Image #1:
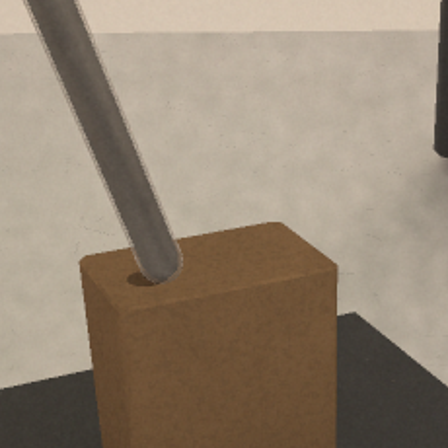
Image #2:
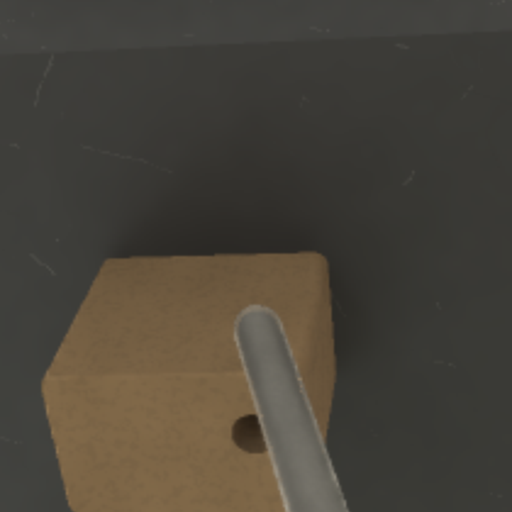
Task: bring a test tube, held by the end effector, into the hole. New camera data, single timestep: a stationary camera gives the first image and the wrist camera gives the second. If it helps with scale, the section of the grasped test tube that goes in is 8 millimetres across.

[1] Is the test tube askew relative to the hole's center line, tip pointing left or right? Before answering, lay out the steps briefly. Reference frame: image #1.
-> Tip at (168, 280)
30 mm back along its center line: (103, 124)
If it were straight, that would be at (155, 112)
The difference has a component of 52.8 px left
At about 6.05 px/mm, that's 52.8 / 6.05 = 8.7 mm
Its tail end leans asin(8.7 / 30) = 17° that way, so its tip points right
Final answer: right

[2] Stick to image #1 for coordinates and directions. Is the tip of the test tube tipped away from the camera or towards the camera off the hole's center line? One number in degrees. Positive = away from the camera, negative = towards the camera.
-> 1

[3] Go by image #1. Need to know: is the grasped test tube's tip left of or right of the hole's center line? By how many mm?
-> 4.2 mm right

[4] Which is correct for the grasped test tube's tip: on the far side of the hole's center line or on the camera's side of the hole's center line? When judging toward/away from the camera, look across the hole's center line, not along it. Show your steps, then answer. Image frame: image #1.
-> Image #1: tip at (168, 280), hole at (147, 278)
Image #2: tip at (254, 317), hole at (254, 434)
Let g be the gap along the axis, d the offset away from image #1's camera, and s the offset to the right in image #1
s ≈ 4.2 mm
In image #1 it looks -0.7 mm out along the axis: 0.92 g + 0.38 d = -0.7
In image #2 it looks -18.7 mm out along the axis: 0.56 g + 0.83 d + 0.01 s = -18.7
Solving: g = 11.9 mm, d = -30.6 mm
Final answer: camera's side

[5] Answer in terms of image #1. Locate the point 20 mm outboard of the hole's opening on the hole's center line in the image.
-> (138, 185)

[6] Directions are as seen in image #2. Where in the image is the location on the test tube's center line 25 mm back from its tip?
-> (280, 400)

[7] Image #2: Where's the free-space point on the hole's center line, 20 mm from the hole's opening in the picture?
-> (239, 496)

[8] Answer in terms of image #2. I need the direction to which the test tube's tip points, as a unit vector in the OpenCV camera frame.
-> [-0.20, -0.63, 0.75]

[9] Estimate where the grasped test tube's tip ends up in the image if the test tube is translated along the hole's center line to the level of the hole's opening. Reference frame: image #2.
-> (263, 285)

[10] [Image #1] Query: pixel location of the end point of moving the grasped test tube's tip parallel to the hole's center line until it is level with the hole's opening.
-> (173, 340)
